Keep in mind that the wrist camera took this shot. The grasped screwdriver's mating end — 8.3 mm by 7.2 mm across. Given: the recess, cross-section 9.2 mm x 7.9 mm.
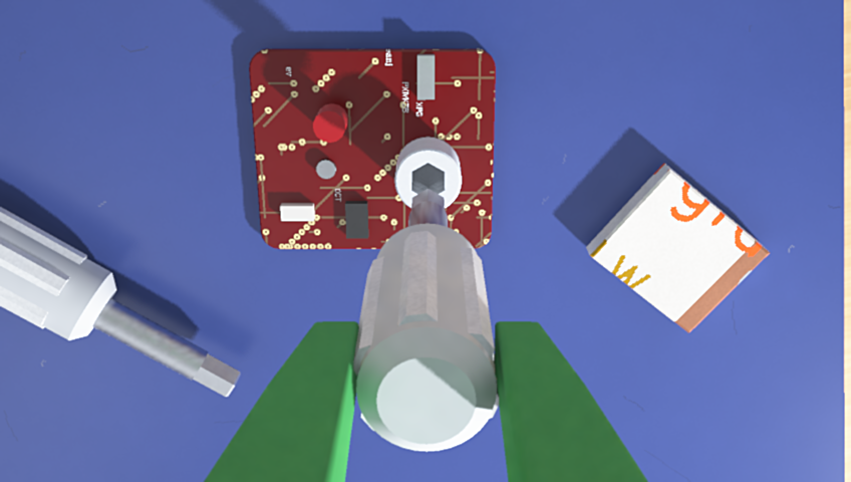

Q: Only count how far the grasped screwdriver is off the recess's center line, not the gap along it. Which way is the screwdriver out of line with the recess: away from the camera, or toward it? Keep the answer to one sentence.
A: It is out of line away from the camera.
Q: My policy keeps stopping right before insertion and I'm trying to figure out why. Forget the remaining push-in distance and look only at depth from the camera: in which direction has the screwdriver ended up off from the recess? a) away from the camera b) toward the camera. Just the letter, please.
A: a
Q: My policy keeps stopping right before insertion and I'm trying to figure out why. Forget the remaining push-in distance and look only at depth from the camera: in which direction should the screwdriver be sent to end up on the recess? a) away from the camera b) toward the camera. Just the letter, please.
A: b
